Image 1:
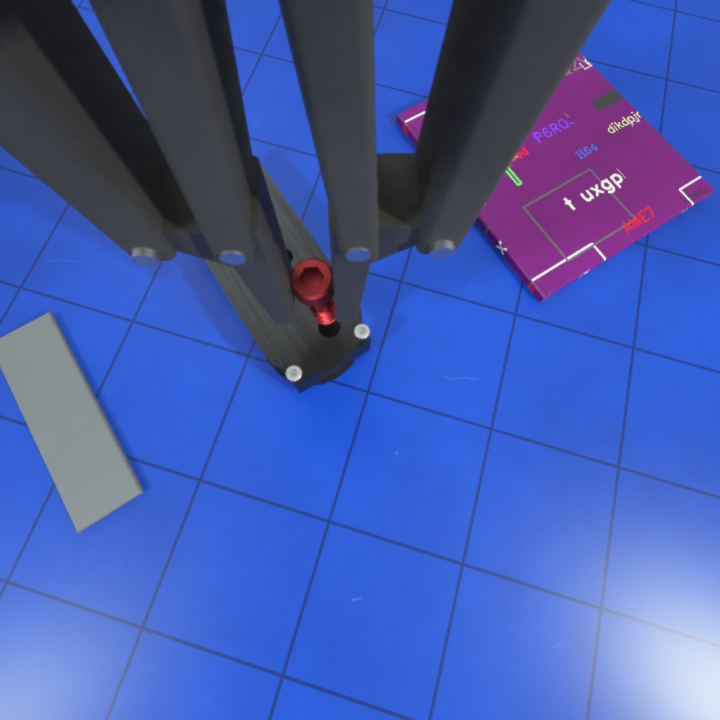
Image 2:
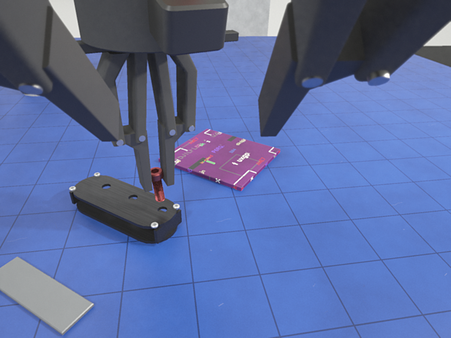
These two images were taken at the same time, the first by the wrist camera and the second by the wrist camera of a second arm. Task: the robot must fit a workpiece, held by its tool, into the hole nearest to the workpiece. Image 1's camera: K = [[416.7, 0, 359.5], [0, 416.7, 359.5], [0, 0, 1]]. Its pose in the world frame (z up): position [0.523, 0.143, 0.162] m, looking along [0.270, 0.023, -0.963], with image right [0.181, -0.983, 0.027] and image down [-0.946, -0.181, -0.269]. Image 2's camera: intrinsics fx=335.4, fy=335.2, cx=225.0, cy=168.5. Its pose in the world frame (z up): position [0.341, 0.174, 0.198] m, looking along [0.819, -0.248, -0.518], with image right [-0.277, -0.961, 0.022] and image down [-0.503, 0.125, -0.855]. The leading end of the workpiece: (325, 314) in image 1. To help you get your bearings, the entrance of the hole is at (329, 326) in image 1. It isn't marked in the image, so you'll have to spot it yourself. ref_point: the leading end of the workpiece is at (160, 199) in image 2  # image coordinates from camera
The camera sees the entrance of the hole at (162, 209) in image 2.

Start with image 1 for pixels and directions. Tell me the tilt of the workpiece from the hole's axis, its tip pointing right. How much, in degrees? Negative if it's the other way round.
+5
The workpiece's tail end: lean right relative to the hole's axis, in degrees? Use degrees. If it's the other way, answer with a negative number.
-5
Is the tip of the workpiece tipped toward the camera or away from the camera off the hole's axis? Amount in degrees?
away, 1°
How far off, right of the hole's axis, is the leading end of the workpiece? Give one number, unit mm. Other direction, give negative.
-1
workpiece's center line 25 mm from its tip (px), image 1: (313, 283)
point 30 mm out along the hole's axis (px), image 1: (324, 291)
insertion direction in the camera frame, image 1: [-0.03, 0.27, 0.96]
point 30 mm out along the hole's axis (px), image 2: (159, 180)
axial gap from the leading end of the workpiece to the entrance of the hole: 11 mm
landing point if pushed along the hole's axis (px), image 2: (161, 209)
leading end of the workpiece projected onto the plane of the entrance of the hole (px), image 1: (327, 325)
